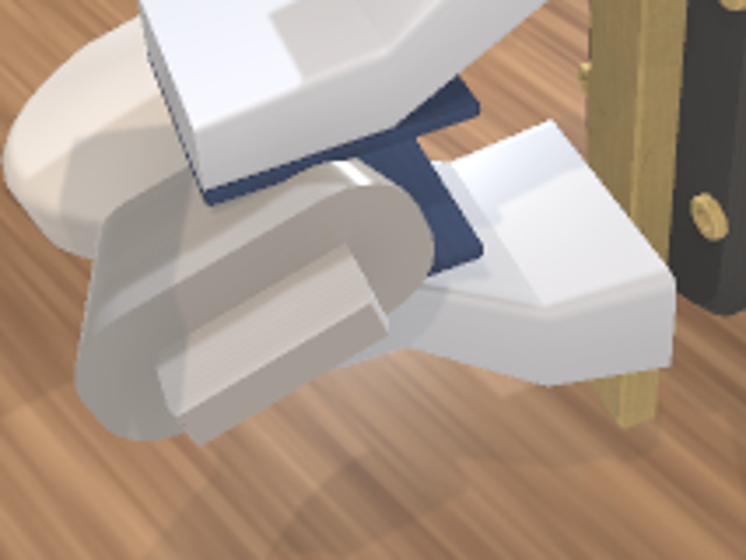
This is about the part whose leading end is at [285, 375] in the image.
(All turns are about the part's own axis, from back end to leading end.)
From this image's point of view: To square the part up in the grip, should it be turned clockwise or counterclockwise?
Clockwise
